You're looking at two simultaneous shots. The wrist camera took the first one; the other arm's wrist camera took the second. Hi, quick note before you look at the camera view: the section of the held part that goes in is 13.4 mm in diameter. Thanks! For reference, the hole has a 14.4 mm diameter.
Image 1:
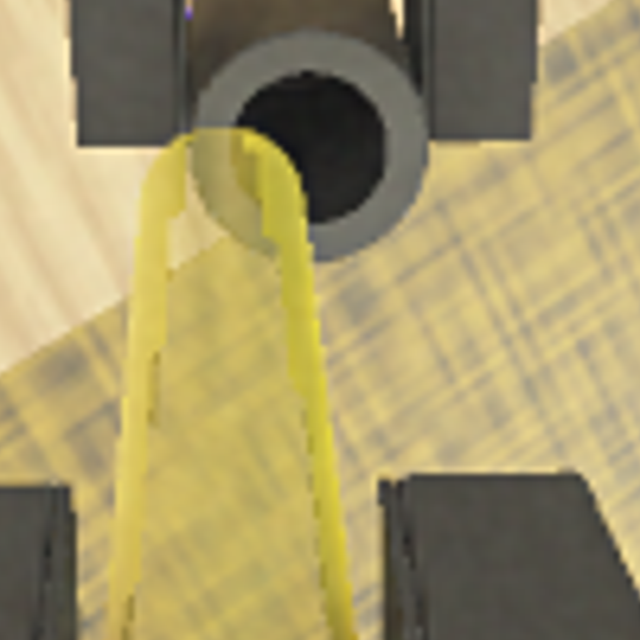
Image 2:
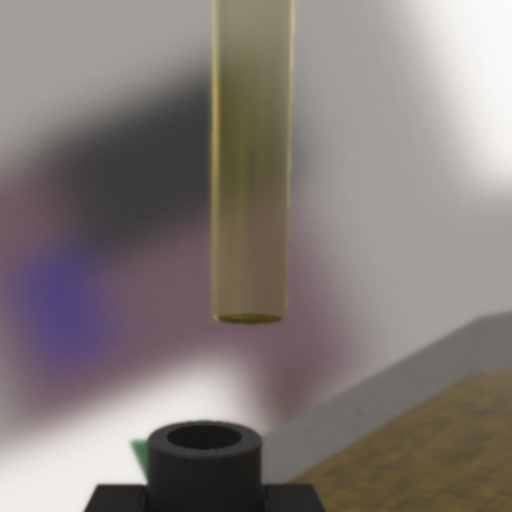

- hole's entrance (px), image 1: (309, 149)
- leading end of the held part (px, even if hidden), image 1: (221, 202)
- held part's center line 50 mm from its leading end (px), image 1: (226, 430)
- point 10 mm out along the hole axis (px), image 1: (313, 180)
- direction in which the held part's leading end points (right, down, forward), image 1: [0.00, -0.21, 0.98]
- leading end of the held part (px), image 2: (248, 318)
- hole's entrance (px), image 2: (204, 436)
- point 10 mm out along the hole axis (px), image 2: (204, 385)
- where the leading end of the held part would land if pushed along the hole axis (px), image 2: (247, 440)
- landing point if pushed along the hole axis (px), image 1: (219, 128)
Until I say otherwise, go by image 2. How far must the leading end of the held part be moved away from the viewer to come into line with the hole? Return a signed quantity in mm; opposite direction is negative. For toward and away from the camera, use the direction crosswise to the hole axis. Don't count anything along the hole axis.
+2
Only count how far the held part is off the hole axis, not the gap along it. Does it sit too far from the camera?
No.
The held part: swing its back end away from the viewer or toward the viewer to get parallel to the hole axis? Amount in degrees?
0 deg
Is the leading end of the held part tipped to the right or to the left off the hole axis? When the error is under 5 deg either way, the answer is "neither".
neither
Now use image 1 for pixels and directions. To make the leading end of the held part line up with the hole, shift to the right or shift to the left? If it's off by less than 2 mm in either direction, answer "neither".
right
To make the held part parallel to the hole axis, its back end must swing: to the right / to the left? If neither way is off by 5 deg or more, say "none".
none
